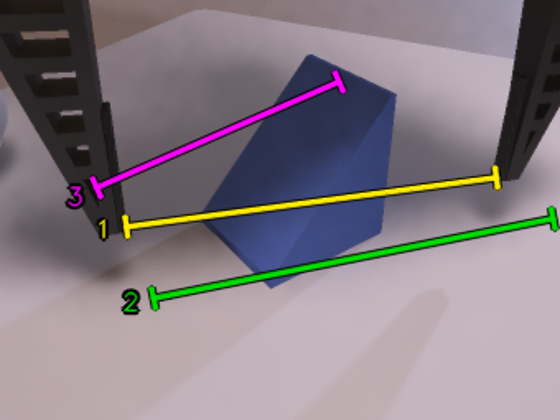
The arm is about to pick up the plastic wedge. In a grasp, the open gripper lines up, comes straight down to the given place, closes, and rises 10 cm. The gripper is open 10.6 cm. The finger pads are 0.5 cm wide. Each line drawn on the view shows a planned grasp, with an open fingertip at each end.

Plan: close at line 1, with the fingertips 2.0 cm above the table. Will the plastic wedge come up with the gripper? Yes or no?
No
